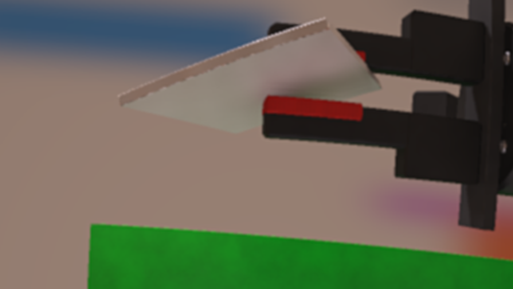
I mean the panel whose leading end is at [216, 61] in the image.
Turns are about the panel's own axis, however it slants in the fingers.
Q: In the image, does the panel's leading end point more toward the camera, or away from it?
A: toward
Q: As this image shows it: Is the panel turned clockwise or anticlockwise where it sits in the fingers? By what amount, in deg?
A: 18 degrees anticlockwise
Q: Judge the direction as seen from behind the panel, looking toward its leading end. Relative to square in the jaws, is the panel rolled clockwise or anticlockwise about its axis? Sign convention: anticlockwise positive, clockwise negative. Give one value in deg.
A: -18
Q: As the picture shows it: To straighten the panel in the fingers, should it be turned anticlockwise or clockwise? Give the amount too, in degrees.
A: 18 degrees clockwise
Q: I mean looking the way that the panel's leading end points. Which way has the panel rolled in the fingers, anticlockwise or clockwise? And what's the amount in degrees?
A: 18 degrees clockwise
